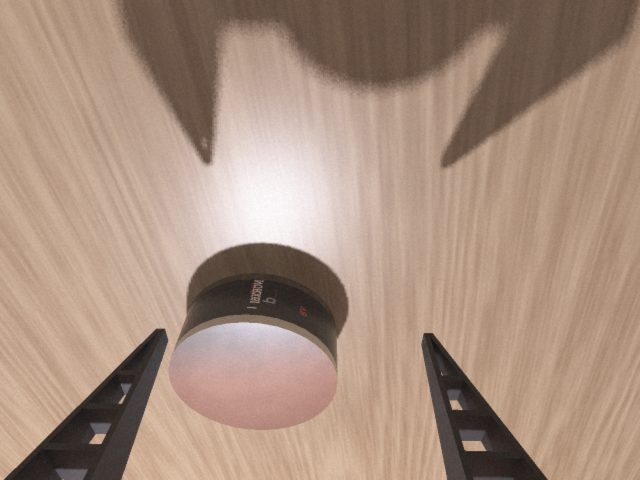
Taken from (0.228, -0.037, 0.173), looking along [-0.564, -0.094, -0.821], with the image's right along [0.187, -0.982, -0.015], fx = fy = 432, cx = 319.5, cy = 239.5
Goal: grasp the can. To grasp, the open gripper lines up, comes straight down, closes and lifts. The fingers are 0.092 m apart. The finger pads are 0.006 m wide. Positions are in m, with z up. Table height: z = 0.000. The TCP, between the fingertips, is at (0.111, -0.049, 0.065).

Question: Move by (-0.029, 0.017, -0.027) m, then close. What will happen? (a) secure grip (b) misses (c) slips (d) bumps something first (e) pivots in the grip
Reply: b
